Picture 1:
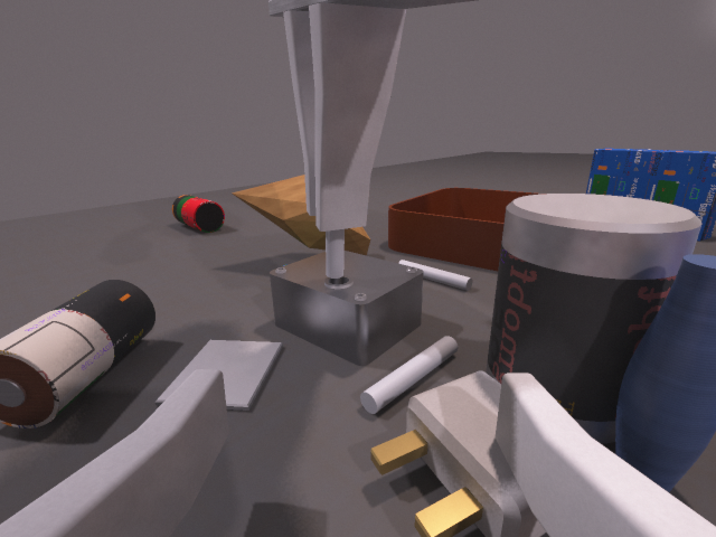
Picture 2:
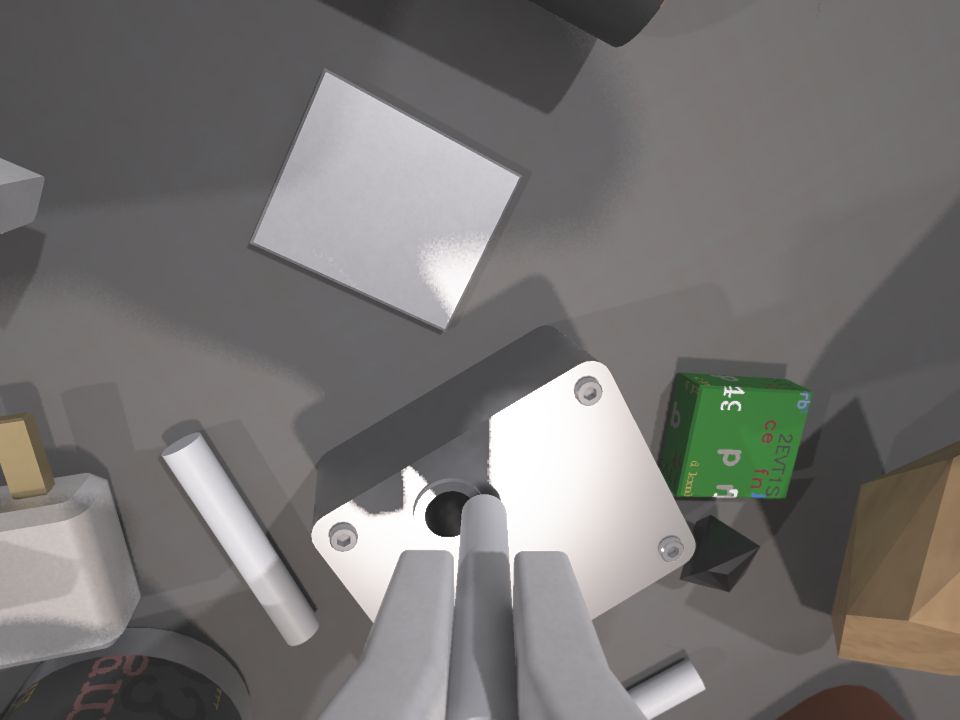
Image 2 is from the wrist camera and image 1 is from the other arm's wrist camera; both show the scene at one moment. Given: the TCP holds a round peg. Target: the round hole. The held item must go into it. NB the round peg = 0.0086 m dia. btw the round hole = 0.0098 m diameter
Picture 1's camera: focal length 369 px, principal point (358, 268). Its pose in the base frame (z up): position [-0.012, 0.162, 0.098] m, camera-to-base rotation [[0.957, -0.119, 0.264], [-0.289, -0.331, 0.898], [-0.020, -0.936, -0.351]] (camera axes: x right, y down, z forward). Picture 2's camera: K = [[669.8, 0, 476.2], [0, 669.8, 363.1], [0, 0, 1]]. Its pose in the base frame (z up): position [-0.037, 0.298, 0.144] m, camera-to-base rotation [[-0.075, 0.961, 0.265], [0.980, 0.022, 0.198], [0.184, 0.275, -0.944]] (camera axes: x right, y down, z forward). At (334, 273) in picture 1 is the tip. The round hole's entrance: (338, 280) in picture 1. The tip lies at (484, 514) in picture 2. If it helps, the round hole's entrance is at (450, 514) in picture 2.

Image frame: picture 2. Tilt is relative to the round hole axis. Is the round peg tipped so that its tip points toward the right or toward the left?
Its tip points toward the right.
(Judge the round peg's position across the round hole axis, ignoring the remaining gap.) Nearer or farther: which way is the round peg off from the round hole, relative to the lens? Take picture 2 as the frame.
Farther
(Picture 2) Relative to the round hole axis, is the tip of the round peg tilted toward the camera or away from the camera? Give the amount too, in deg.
Away, 4.2°
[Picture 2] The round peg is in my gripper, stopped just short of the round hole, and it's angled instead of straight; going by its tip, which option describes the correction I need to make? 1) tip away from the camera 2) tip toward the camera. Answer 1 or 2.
2
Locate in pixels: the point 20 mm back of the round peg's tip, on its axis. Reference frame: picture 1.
(335, 237)
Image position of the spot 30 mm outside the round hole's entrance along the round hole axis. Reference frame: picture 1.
(336, 217)
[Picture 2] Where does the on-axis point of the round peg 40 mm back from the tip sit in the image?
(483, 661)
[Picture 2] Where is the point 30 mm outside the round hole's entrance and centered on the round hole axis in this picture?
(480, 614)
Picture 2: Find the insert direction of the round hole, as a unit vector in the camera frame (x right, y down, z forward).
[-0.18, -0.27, 0.94]
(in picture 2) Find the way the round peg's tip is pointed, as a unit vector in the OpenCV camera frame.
[0.01, -0.27, 0.96]
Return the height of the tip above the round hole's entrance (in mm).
1.0 mm
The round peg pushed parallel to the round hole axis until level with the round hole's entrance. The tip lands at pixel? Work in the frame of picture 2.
(483, 512)
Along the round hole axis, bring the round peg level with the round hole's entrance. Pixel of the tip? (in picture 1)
(334, 275)
